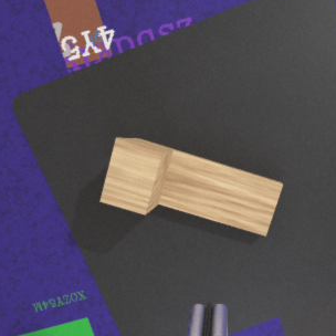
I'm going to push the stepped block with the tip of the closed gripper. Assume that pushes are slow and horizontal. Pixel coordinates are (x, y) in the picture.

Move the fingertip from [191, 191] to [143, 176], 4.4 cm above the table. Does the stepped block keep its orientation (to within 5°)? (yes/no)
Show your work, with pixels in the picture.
In the picture, it goes mostly left.
The center of mass is at [177, 182]. Projected to the push's height, it's at [172, 185].
The push's line passes through the center of mass.
Pushing left, through the center of mass, slides it with almost no turn.
Answer: yes
